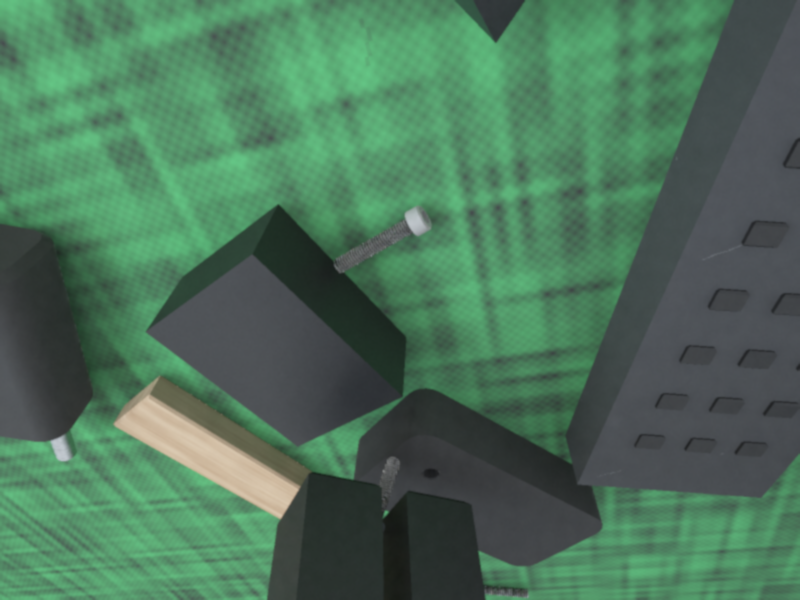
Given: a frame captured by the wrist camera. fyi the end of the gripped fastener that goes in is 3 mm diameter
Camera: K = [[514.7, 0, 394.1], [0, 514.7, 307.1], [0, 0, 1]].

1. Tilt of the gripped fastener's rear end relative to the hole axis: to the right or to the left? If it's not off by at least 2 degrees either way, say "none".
left
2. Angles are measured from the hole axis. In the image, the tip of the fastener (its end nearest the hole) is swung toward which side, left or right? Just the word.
right
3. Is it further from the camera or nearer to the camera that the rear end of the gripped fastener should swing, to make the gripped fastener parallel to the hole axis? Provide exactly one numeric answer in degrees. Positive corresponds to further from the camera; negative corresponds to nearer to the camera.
8.4
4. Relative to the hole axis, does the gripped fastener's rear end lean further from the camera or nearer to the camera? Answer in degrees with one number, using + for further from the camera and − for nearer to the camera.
-8.4
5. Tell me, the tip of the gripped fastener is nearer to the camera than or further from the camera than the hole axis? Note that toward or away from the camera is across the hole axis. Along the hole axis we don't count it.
nearer
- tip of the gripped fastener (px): [393, 461]
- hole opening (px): [430, 474]
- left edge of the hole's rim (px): [422, 473]
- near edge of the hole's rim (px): [431, 469]
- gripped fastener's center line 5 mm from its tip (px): [388, 479]
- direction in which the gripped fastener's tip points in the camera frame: [0.24, -0.48, 0.85]
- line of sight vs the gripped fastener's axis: 47.8 degrees
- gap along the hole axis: 0.9 mm
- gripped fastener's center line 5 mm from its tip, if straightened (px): [392, 481]
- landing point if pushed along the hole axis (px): [394, 458]
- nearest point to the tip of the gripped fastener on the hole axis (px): [430, 477]
